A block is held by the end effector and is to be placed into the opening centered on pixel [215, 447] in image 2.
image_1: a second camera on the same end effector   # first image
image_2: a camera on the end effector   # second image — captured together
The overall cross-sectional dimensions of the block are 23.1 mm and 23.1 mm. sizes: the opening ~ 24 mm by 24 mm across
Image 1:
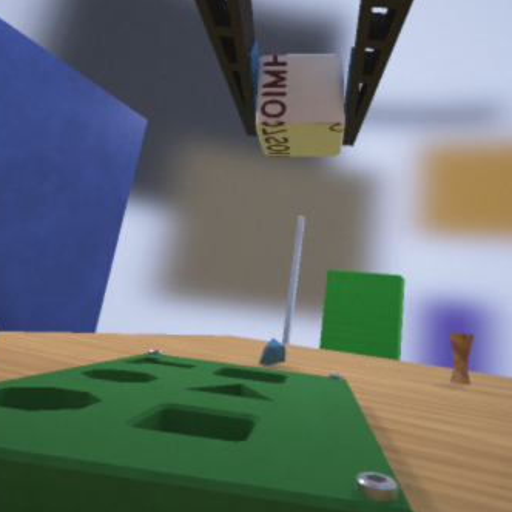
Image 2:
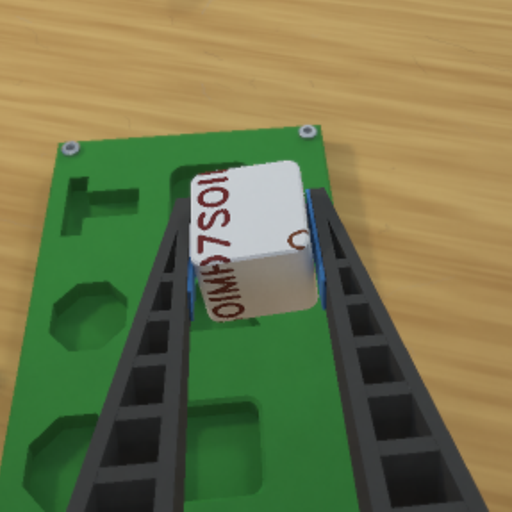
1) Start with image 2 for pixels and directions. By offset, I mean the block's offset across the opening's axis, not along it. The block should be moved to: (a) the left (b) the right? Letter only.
a
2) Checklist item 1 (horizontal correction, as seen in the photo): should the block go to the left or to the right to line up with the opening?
Left
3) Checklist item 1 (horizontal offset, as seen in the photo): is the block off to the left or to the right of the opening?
Right
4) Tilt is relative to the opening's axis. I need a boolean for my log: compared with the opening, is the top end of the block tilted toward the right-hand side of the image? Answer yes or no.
no
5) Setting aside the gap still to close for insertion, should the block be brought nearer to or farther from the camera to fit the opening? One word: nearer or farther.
nearer
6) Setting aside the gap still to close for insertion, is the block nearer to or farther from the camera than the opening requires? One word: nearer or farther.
farther
